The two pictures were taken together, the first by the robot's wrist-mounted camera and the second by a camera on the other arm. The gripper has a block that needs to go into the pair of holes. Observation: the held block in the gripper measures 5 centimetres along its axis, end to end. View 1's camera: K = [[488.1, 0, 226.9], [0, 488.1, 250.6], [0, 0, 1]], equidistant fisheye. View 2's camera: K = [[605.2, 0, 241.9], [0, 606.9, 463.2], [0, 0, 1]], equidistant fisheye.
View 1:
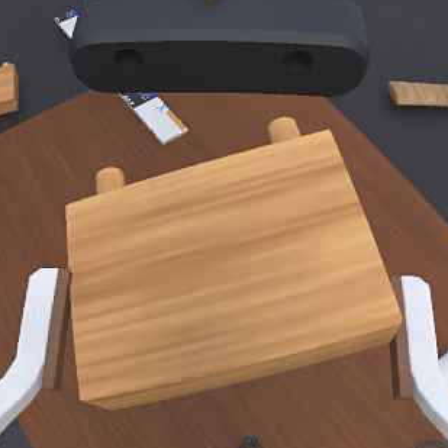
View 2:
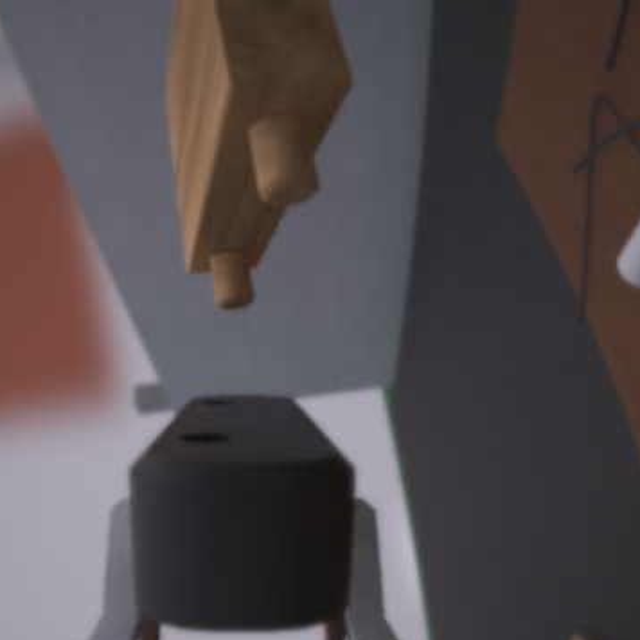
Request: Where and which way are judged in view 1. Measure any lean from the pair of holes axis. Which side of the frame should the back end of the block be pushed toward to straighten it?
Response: Left
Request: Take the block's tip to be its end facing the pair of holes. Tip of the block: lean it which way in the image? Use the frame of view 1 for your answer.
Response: Right
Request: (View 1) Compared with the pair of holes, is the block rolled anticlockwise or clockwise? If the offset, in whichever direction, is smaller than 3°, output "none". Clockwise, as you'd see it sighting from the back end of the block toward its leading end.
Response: anticlockwise
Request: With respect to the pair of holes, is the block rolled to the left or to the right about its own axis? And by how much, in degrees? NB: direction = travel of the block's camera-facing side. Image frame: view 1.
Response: left, 10.0°
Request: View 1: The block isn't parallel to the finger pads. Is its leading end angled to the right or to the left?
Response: left
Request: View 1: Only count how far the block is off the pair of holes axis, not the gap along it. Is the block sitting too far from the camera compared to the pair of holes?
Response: Yes
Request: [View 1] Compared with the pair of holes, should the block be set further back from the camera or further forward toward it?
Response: Further forward
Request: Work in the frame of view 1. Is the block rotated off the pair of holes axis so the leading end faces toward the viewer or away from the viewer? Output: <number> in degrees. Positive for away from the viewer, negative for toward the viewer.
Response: 9.2
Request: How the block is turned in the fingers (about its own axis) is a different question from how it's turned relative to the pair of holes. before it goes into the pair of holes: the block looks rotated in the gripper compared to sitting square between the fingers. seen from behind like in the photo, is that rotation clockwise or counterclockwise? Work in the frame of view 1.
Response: counterclockwise
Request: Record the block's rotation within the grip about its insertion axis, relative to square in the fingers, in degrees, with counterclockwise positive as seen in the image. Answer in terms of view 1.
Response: +11.0°
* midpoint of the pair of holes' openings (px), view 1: x=212, y=58
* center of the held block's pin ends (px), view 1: x=193, y=149
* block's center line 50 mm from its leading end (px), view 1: x=242, y=373
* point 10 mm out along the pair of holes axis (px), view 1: x=211, y=91
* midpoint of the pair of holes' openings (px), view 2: x=217, y=416
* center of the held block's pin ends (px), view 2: x=257, y=261
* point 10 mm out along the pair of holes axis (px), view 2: x=217, y=346
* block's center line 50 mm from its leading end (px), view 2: x=212, y=2
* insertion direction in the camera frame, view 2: [0.00, 0.98, 0.20]
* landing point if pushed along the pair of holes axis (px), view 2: x=257, y=419
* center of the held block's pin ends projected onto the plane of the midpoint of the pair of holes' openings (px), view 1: x=199, y=73
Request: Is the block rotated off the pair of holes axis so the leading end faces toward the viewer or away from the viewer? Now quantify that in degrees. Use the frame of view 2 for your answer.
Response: toward, 13.1°
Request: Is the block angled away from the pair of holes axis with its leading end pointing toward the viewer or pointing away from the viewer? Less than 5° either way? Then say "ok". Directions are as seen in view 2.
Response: toward
